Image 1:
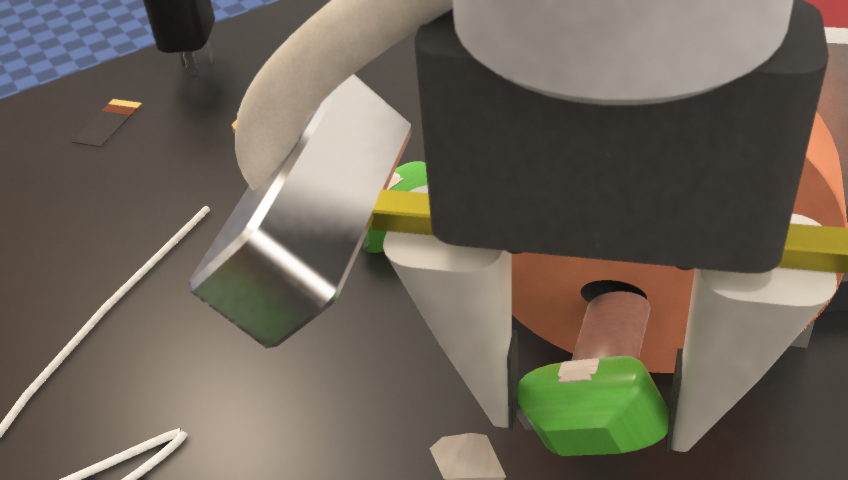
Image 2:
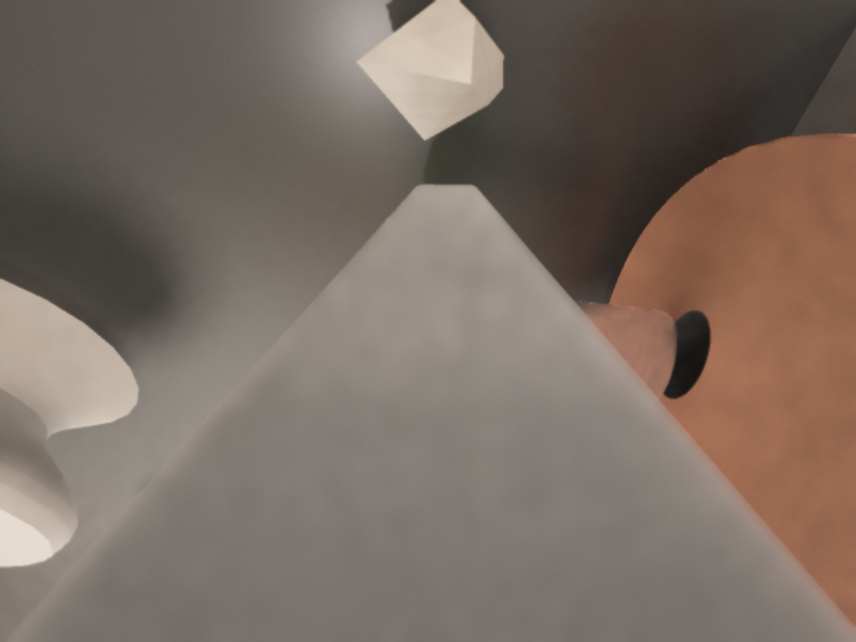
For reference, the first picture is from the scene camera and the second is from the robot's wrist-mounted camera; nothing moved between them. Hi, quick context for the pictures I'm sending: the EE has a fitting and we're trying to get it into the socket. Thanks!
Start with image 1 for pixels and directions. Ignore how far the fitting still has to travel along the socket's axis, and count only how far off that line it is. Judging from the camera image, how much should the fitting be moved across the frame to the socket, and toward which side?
1.9 mm toward the left

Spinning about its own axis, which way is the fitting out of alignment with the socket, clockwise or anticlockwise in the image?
It's out anticlockwise.

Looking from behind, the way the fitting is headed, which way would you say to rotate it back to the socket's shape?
Clockwise.

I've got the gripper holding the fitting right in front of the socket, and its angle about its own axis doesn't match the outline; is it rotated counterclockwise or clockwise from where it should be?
It's rotated 25° counterclockwise from where it should be.

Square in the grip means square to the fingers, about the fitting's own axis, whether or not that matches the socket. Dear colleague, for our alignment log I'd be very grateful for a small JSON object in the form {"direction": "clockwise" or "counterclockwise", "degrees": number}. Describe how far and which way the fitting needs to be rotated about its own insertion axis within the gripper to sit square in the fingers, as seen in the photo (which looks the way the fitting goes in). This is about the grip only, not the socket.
{"direction": "clockwise", "degrees": 25}

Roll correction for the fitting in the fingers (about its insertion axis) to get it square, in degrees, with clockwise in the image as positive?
25°

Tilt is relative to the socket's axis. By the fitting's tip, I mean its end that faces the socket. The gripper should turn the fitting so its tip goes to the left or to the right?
So the tip goes to the left.

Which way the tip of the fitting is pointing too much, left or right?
It points too much to the right.

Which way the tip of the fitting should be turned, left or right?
It should be turned to the left.
